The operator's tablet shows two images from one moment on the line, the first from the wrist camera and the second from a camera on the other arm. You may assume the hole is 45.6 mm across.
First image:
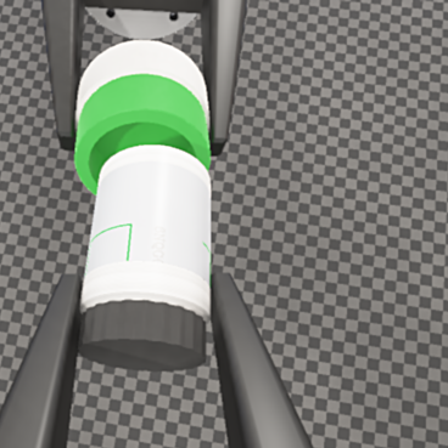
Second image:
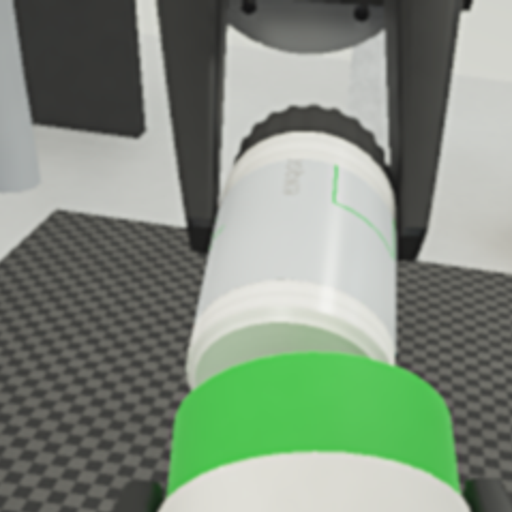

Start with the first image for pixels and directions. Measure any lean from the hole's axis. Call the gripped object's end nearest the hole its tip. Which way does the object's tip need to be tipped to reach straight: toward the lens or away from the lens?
Away from the lens, by 3.7°.

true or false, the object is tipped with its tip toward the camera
true

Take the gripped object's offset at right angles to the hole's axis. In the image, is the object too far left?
No

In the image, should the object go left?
Yes

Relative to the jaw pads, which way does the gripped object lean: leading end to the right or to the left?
Right

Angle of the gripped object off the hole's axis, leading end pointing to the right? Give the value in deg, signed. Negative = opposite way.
4.6
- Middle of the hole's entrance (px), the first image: x=142, y=166
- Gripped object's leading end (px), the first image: x=154, y=181
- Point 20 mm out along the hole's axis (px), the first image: x=142, y=203
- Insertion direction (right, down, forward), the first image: [0.00, -0.88, 0.48]
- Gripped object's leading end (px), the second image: x=289, y=391
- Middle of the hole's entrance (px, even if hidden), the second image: x=312, y=438
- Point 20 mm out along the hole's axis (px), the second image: x=311, y=361
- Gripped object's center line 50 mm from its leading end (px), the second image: x=306, y=237
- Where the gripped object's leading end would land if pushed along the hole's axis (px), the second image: x=289, y=432
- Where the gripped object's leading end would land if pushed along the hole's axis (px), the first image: x=154, y=163

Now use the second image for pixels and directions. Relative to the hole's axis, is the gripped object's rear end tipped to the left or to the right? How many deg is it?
Right, 4.3 degrees

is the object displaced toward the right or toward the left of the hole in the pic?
toward the left

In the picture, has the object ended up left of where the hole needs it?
Yes
